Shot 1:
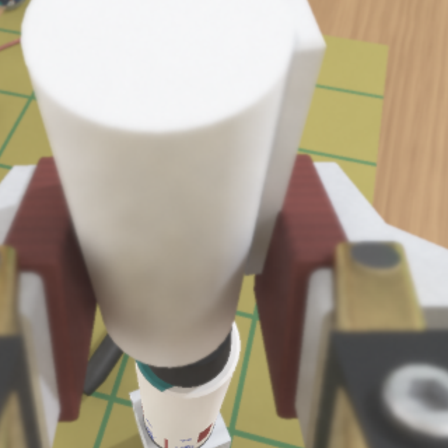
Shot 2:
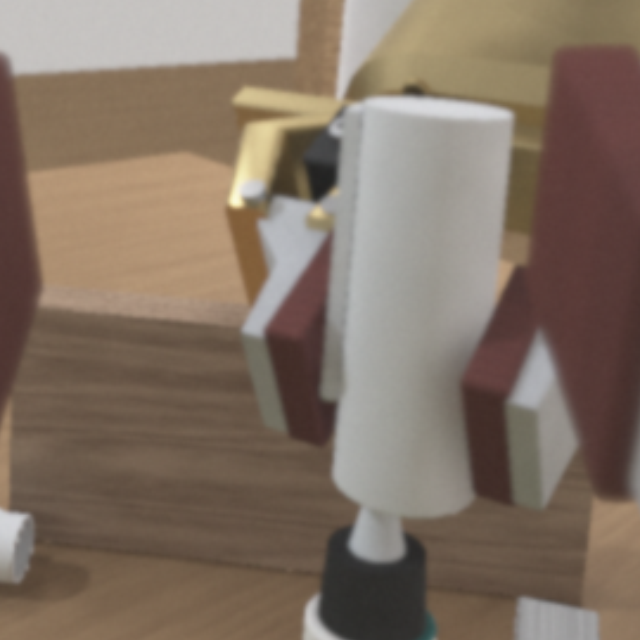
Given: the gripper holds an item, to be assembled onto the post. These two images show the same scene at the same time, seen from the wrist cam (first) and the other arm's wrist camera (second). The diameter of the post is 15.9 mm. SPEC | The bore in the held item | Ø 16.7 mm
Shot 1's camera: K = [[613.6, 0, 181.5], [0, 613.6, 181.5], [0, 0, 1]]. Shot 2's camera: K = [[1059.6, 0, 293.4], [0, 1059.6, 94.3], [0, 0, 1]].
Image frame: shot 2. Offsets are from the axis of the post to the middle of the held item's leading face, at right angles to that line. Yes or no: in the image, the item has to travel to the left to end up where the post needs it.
Yes
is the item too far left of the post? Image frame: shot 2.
no
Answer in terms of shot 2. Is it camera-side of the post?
Yes.
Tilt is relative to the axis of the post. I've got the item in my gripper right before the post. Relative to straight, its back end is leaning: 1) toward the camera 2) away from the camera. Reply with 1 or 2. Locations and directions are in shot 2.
1
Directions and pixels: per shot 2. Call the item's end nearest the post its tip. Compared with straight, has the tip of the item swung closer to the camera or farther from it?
farther
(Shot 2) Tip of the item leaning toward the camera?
No
